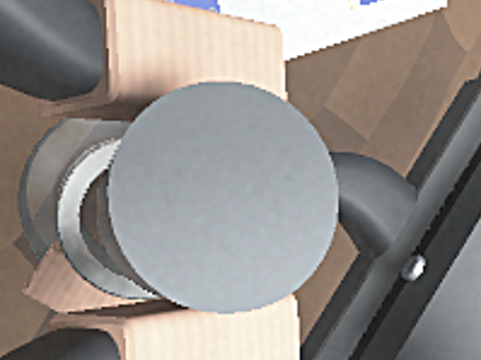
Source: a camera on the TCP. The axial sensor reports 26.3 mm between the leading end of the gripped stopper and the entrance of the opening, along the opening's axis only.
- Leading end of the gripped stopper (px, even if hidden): (162, 220)
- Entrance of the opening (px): (143, 218)
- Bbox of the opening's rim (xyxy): [79, 157, 204, 278]
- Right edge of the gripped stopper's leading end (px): (219, 219)
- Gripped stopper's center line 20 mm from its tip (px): (198, 207)
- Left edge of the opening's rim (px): (79, 220)
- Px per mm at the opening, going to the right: 7.2
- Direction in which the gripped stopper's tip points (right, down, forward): [-0.37, 0.04, 0.93]
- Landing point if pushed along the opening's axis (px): (143, 205)

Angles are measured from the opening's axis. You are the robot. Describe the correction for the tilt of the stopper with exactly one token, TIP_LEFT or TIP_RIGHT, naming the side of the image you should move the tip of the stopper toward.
TIP_RIGHT

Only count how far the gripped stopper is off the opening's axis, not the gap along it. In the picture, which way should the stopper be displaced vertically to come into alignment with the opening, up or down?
Down

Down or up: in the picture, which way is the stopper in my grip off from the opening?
up

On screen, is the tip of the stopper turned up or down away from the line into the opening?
down

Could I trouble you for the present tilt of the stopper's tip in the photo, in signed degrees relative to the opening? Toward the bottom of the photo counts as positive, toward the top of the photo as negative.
+8°

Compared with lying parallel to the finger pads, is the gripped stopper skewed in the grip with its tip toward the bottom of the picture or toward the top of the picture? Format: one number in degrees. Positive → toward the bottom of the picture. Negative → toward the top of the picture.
+3
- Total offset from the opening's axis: 2 mm
